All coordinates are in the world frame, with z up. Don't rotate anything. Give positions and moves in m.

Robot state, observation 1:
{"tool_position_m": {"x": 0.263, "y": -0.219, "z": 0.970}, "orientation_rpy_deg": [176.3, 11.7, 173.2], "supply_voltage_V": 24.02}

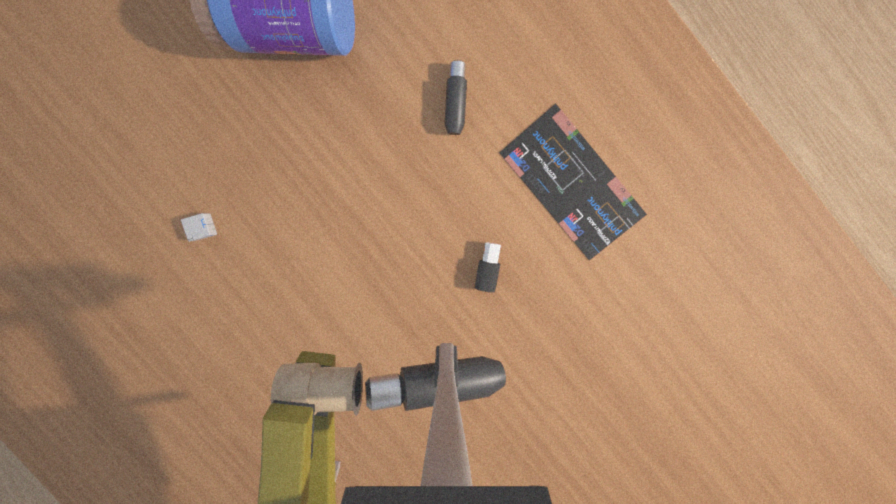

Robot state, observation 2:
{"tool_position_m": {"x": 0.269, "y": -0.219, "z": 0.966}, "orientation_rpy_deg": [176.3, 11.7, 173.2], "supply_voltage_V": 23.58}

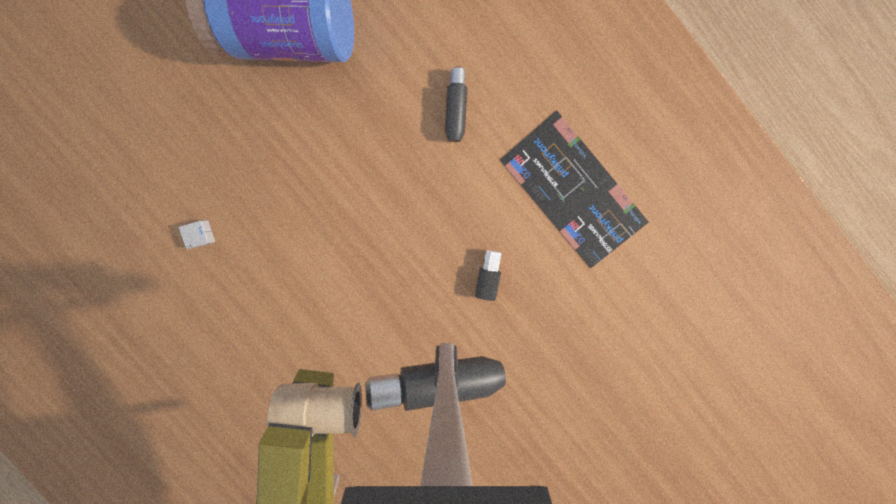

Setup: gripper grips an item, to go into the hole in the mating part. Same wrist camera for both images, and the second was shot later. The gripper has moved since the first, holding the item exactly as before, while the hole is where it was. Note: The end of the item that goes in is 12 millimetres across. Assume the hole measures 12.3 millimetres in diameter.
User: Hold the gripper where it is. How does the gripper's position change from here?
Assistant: {"x": 0.000, "y": 0.000, "z": 0.000}

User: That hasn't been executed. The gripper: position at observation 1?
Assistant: {"x": 0.263, "y": -0.219, "z": 0.970}
